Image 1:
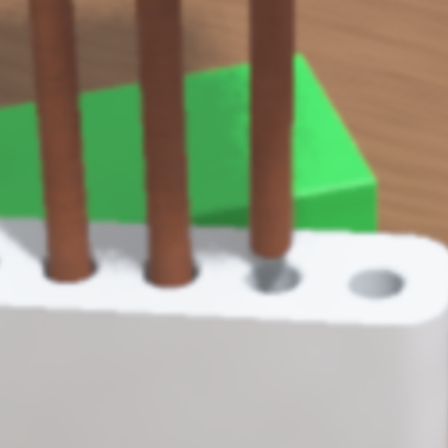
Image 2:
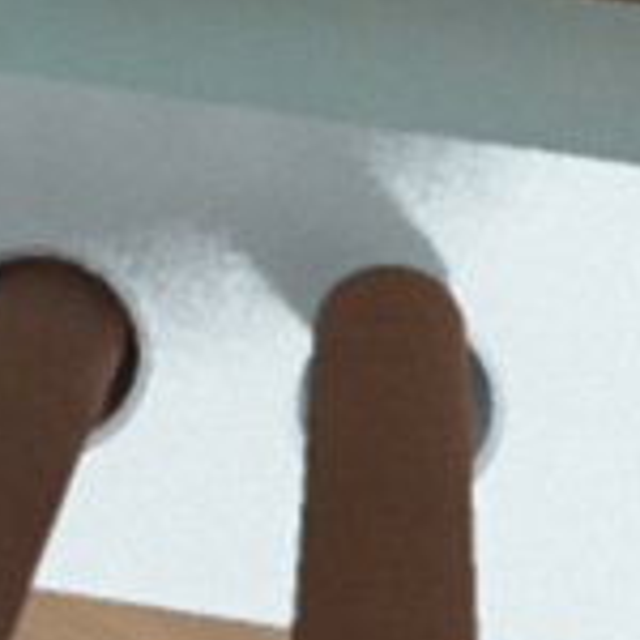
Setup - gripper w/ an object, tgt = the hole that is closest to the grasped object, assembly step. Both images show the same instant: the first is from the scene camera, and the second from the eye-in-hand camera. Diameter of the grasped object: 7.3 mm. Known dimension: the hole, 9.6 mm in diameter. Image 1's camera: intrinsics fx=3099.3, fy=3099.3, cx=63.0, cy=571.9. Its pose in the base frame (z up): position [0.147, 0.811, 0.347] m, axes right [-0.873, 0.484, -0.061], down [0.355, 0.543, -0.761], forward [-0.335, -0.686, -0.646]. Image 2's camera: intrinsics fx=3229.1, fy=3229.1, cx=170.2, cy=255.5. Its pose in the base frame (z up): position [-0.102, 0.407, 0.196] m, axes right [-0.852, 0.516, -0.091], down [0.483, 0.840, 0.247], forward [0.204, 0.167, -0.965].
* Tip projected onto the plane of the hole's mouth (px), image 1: [271, 260]
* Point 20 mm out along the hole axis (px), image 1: [270, 175]
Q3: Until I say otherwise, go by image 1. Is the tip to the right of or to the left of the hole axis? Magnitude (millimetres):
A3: 0 mm
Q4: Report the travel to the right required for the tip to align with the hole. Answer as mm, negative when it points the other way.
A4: 0
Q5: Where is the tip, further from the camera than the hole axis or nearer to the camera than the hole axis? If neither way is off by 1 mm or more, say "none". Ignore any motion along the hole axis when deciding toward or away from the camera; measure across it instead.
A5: Further
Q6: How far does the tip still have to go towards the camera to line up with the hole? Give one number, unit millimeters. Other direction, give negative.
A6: 5
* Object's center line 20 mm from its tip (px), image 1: [271, 156]
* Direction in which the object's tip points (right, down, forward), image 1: [0.04, 0.66, 0.75]
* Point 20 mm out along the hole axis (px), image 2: [382, 547]
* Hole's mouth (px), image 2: [394, 408]
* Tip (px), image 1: [270, 247]
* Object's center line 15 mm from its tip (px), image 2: [387, 470]
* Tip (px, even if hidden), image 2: [389, 330]
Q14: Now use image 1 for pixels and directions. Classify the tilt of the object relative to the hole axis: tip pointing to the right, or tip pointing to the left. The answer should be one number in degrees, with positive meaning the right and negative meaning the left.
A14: -1
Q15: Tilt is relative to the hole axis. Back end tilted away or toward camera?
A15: toward
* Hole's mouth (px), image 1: [272, 276]
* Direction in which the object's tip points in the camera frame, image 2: [0.07, -0.38, 0.92]
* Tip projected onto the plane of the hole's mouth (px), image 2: [391, 315]
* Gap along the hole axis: 3 mm
